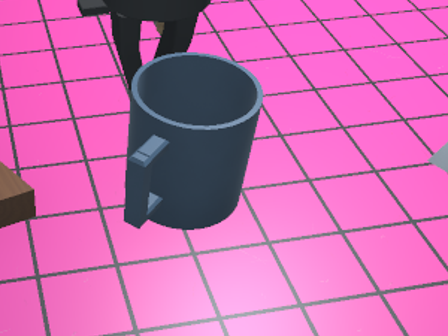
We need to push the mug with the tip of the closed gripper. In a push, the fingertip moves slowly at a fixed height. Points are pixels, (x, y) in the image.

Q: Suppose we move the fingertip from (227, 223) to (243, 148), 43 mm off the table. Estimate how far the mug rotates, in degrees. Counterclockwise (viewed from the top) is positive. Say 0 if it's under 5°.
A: 34
